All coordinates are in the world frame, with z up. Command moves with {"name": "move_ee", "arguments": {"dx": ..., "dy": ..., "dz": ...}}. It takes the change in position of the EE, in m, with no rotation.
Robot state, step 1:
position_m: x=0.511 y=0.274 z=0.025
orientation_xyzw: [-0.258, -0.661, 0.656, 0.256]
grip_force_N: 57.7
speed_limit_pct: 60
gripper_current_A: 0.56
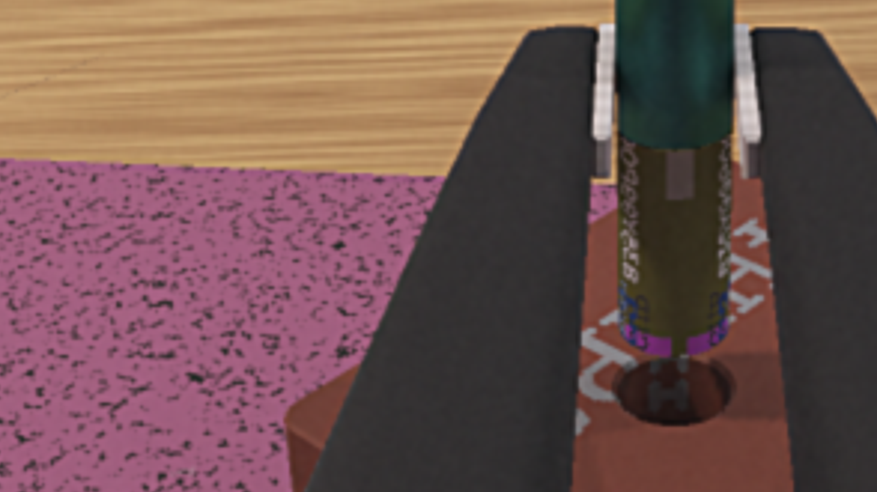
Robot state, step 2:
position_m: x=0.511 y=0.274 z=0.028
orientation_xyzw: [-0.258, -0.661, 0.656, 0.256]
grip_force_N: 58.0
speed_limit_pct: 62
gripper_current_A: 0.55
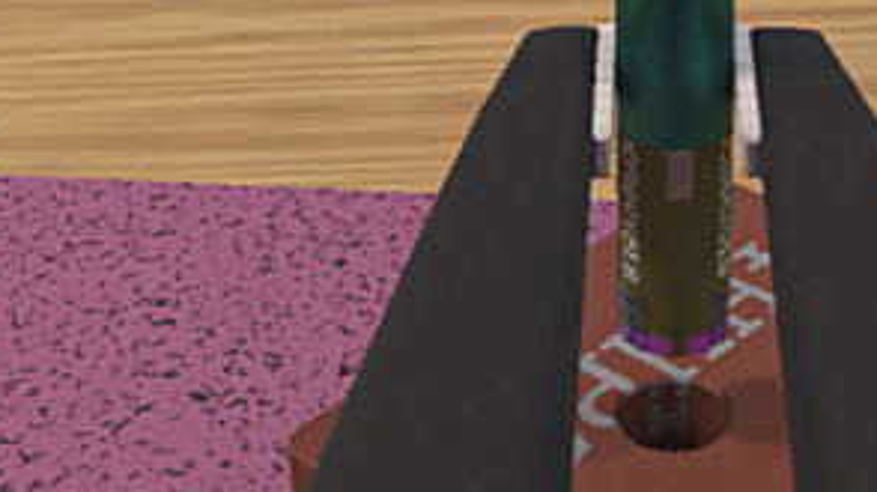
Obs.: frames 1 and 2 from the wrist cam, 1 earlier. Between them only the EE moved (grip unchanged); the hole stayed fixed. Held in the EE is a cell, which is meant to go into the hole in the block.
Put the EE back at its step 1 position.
{"name": "move_ee", "arguments": {"dx": 0.000, "dy": 0.000, "dz": -0.003}}
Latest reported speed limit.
62%
